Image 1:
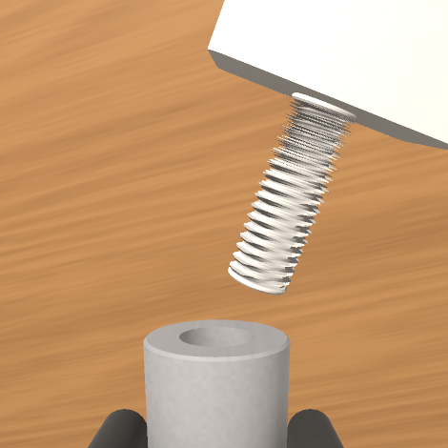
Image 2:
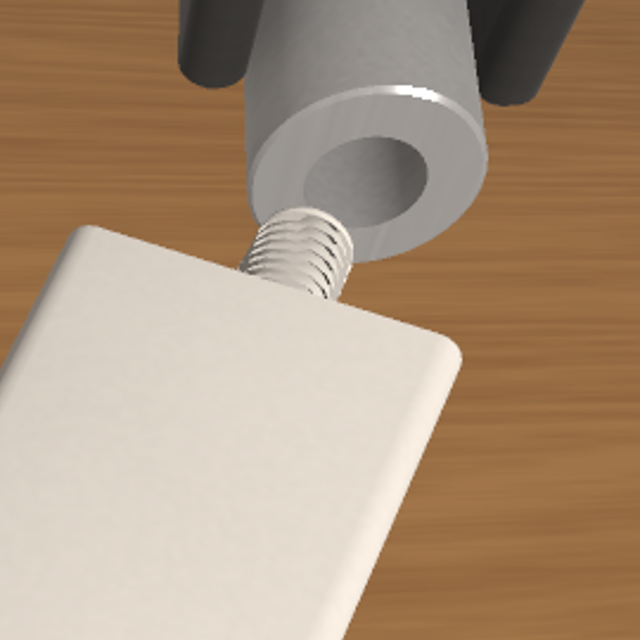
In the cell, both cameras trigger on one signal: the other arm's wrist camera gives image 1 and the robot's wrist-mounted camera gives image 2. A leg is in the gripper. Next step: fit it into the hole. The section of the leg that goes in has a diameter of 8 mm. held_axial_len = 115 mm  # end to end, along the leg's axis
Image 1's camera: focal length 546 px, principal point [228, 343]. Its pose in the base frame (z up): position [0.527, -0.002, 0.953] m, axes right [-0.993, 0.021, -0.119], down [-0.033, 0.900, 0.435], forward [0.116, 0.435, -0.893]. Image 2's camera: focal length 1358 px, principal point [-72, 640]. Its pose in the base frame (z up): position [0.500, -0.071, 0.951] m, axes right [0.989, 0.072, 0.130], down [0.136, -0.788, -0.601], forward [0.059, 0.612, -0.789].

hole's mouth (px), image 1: [216, 336]
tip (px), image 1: [256, 281]
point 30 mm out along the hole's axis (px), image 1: [215, 76]
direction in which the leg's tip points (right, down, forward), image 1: [-0.34, 0.86, 0.38]
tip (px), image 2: [304, 248]
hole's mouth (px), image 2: [364, 184]
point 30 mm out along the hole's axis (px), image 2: [389, 493]
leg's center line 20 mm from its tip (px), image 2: [226, 413]
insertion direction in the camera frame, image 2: [0.09, -0.88, 0.47]
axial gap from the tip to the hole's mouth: 7 mm
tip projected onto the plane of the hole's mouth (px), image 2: [301, 185]
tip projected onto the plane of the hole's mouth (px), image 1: [255, 335]
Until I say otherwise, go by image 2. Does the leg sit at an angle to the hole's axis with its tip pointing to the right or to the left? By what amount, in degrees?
16.5° right
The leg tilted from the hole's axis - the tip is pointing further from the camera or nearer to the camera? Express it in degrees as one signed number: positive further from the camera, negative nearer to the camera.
+13.0
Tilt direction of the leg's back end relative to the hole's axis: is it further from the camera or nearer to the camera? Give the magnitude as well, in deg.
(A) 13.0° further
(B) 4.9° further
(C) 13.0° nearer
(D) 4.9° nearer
C
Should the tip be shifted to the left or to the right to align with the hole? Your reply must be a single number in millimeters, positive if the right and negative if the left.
+5
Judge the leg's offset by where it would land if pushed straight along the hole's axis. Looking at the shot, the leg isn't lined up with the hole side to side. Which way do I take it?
Right
